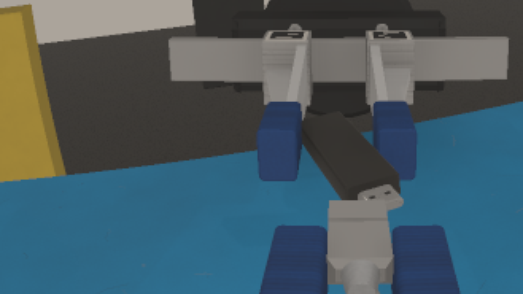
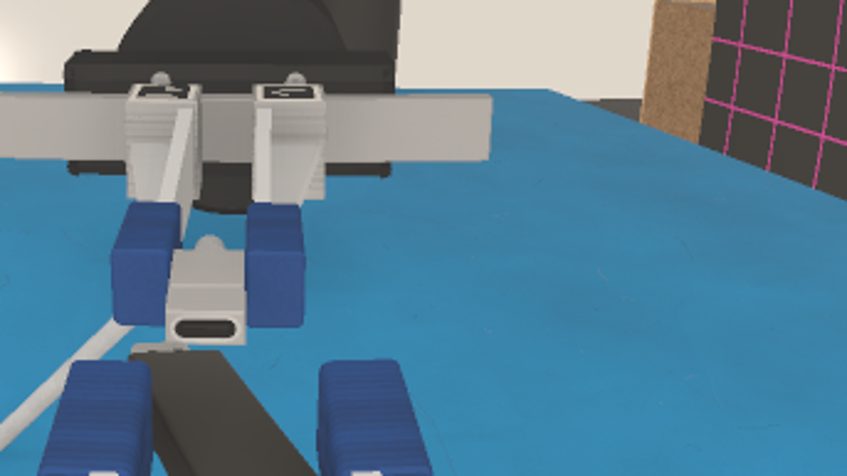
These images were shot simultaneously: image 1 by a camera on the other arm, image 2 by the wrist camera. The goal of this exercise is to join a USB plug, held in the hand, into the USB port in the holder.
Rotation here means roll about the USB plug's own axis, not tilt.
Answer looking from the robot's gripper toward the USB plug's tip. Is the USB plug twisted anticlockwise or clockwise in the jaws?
Clockwise
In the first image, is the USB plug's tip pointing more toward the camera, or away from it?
Toward
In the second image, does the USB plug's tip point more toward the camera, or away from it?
Away
